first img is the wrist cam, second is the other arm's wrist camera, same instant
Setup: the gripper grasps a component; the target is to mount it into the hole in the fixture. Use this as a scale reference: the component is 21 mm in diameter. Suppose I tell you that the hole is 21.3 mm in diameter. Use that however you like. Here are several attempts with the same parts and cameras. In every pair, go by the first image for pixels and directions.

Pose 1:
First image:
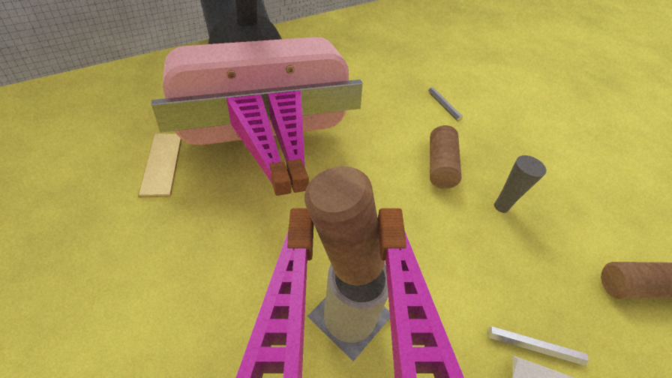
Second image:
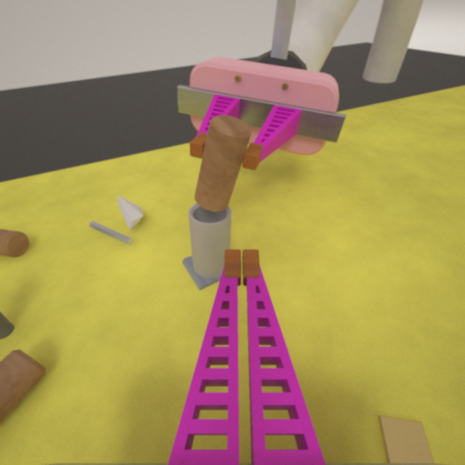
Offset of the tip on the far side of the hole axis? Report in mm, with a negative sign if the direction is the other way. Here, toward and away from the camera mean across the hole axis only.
1.5
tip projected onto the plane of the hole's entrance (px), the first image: [356, 271]
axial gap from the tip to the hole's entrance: 8.6 mm

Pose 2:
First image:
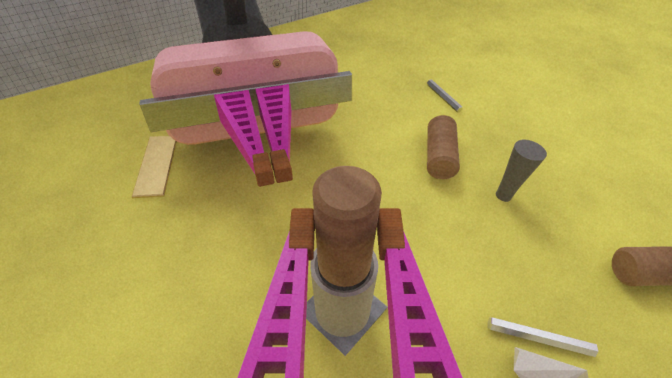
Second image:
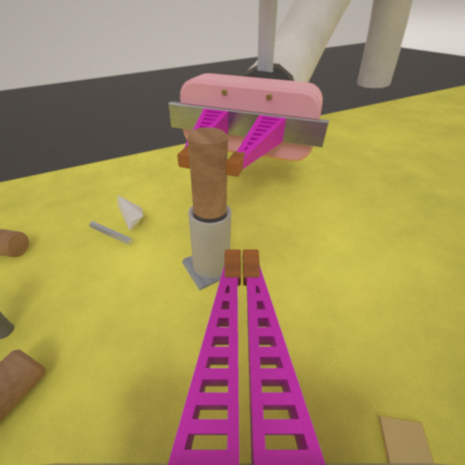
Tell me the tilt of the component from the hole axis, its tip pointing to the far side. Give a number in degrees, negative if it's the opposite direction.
0
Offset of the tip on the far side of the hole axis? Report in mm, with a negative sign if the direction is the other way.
0.0
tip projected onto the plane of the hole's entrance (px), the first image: [344, 264]
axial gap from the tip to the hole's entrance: 0.2 mm

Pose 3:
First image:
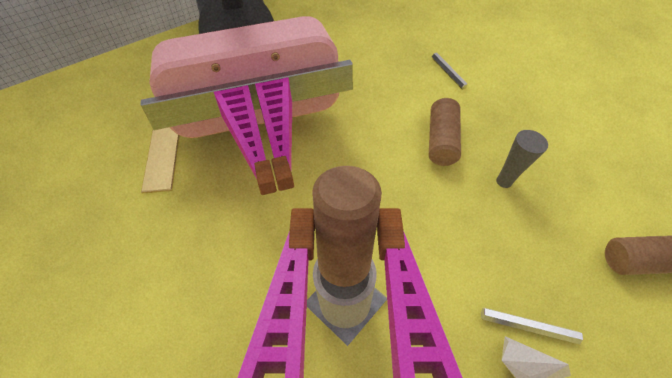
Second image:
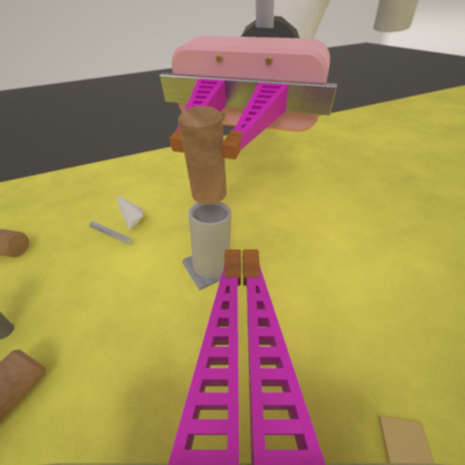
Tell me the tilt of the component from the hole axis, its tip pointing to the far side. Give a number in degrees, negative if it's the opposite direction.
-8
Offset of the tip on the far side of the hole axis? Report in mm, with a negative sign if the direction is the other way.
0.0
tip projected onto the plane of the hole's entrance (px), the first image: [344, 273]
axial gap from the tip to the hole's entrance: 11.7 mm

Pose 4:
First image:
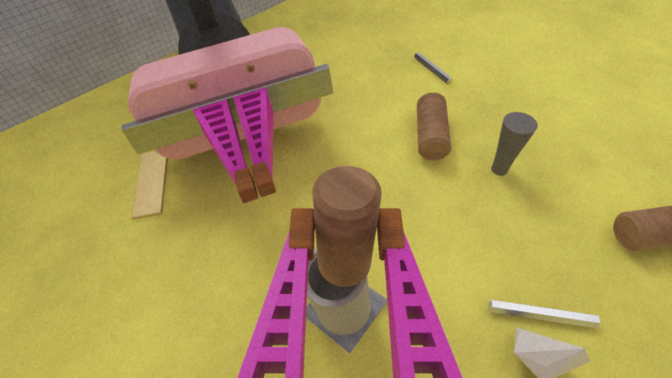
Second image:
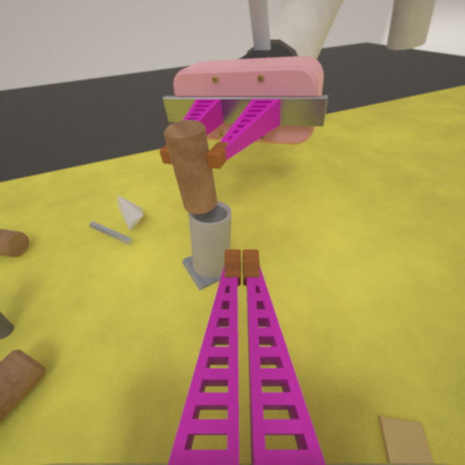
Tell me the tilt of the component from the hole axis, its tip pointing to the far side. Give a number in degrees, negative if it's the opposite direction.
-3
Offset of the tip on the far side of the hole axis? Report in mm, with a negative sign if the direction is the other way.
0.8
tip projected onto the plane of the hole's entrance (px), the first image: [345, 268]
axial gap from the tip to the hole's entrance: 4.3 mm

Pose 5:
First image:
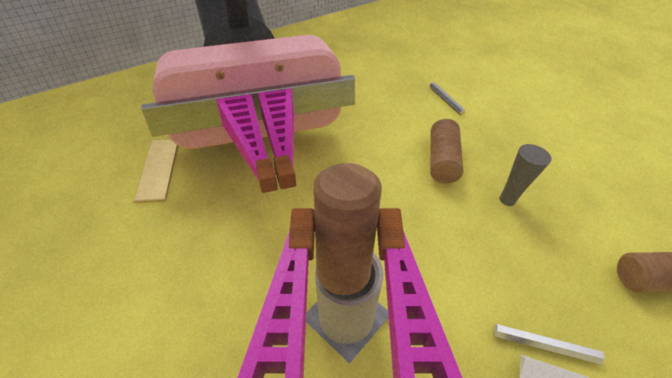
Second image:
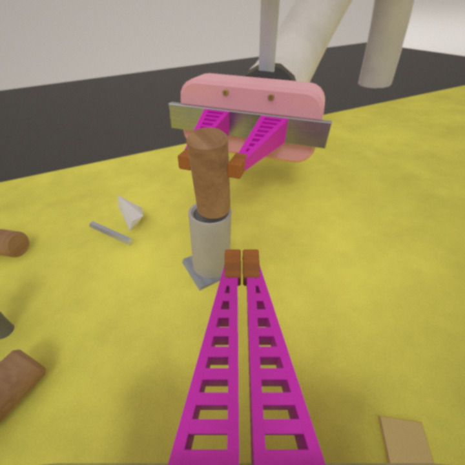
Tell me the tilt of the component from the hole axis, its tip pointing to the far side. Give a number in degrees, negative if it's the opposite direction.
-8
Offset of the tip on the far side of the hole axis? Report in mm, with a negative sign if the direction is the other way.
-1.5
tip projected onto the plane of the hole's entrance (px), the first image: [343, 275]
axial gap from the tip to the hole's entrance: 1.4 mm

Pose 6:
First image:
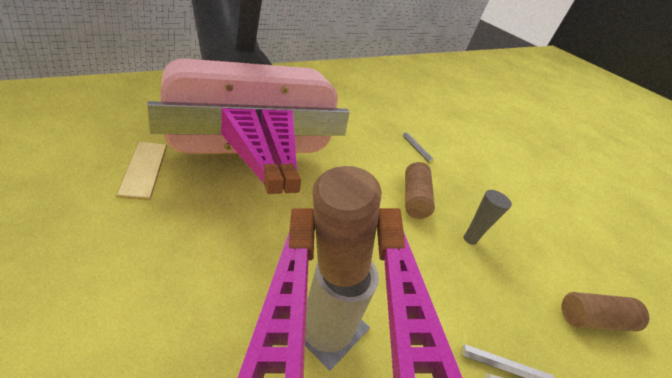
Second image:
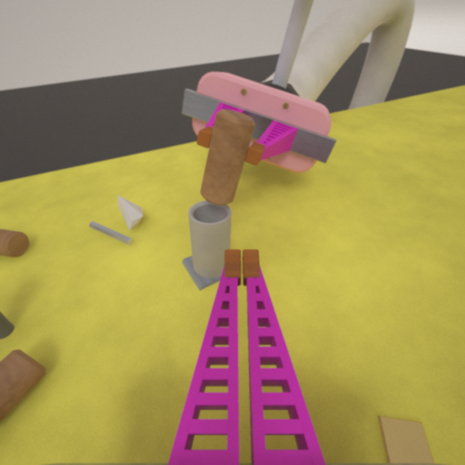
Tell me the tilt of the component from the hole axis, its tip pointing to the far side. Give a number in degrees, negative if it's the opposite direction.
11
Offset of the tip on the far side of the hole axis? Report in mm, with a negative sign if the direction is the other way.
-3.5
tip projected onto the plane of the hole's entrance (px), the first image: [339, 277]
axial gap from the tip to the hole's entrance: 9.4 mm
